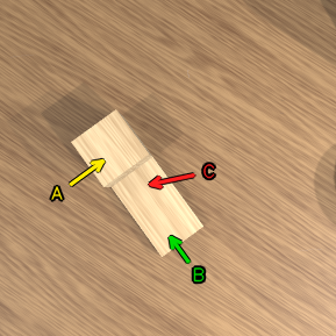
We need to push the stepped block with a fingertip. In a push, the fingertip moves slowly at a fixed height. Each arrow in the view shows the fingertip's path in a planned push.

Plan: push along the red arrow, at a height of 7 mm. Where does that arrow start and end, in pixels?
From [193, 175] to [150, 184]

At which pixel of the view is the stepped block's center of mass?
[126, 166]

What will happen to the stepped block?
It slides, and turns clockwise by about 20° (seen from above).
